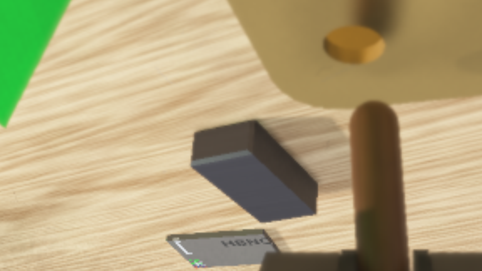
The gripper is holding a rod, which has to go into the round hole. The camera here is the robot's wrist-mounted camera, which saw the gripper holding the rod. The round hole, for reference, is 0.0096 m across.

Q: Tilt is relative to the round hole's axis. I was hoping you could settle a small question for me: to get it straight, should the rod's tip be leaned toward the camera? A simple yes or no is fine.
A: No
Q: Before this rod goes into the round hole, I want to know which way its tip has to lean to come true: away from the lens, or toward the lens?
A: Away from the lens
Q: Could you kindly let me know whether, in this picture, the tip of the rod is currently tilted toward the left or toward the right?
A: The tip is tilted toward the left.
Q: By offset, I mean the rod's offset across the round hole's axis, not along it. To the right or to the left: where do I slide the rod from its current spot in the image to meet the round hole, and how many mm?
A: To the left, 3.1 mm
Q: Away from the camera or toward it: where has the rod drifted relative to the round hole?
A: Away from it
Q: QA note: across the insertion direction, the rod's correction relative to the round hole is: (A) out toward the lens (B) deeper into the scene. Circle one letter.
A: A
